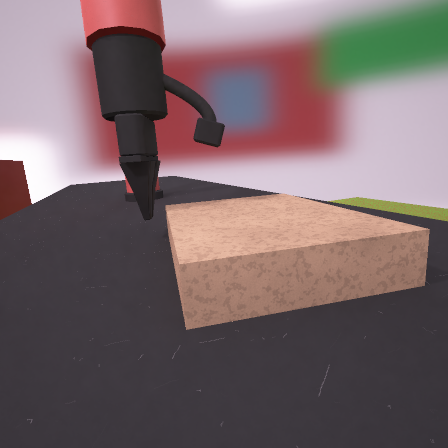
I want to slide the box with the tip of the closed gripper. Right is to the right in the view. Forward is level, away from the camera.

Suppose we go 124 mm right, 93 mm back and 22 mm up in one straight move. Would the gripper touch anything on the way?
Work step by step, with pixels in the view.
Path of the gripper's tip: (148, 218) to (268, 205)
Height above the table: 23 mm to 45 mm
After 21 mm, a finger hits the box at (165, 206).
Answer: Yes.
